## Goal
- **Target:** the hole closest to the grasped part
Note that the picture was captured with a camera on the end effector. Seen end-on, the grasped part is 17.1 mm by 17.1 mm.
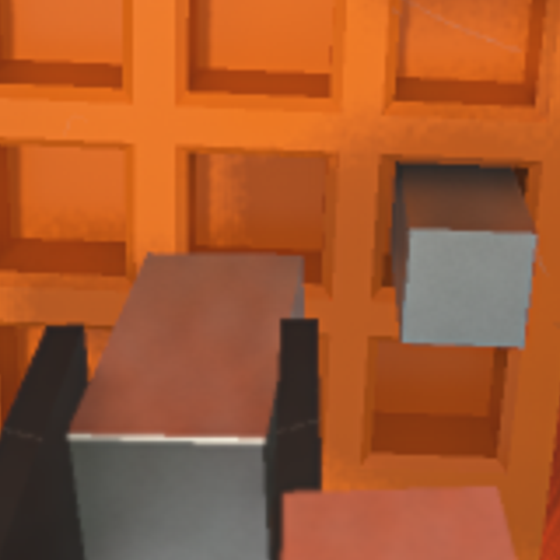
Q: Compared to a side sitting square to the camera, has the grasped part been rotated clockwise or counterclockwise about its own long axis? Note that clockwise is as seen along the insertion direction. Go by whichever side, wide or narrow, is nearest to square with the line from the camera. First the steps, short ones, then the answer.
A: Across its tip, its midline runs from [154, 319] to [305, 321]
Square to the camera, that would run from [155, 299] to [302, 340]
So it's rolled about 17° counterclockwise
=> Counterclockwise
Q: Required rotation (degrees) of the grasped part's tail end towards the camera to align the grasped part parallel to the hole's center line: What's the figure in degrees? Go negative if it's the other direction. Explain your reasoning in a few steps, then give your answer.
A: If it were straight, the grasped part would be seen about 27° from end-on
It's seen about 32° from end-on
Its tail end leans 32 - 27 = 5° farther from the camera, so its tip points closer to the camera
=> +5
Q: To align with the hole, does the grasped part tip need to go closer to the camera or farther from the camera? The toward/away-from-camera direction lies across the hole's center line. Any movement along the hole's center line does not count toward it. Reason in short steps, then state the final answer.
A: Tip at [229, 320], hole at [255, 224]
Gap along the axis ≈ 45.4 mm
Pushed straight in, it lands at [253, 178]
Its miss has a component of 45.3 px closer to the camera
Scale that way ≈ 6.31 px/mm
Offset = 45.3 / 6.31 = 7.2 mm
=> Farther
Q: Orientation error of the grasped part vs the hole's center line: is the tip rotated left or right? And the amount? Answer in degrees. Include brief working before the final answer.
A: Tip at [229, 320]
30 mm back along its center line: [181, 488]
If it were straight, that would be at [203, 472]
The difference has a component of 19.3 px left
At about 11.12 px/mm, that's 19.3 / 11.12 = 1.7 mm
Its tail end leans asin(1.7 / 30) = 3° that way, so its tip points right
=> 3 deg right
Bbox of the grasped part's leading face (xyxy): [147, 251, 307, 386]
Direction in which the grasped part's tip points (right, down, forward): [0.06, -0.42, 0.91]
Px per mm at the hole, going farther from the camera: 6.2
